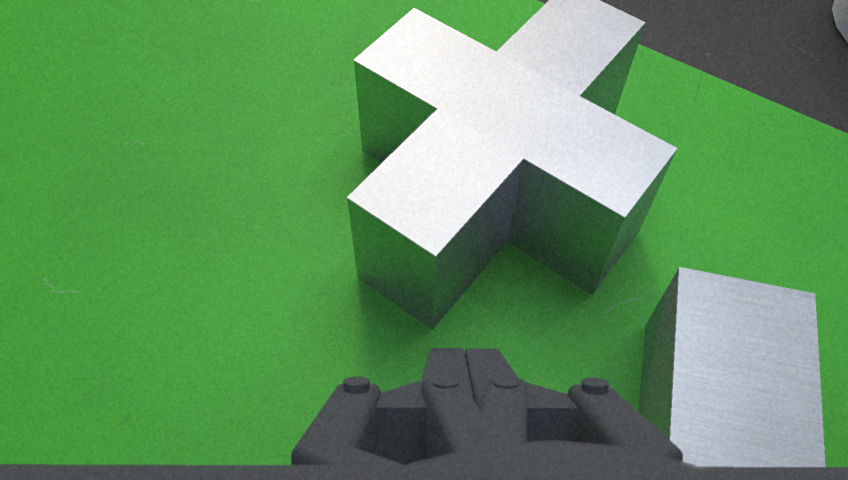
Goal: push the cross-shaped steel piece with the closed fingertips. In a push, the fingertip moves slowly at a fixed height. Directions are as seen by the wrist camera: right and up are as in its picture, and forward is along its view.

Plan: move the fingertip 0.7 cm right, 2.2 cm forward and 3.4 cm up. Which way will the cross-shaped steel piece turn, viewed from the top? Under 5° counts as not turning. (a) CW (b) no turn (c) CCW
a

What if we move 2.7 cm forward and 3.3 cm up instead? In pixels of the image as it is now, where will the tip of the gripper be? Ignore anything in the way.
(458, 224)

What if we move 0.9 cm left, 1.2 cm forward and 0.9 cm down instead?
(423, 409)
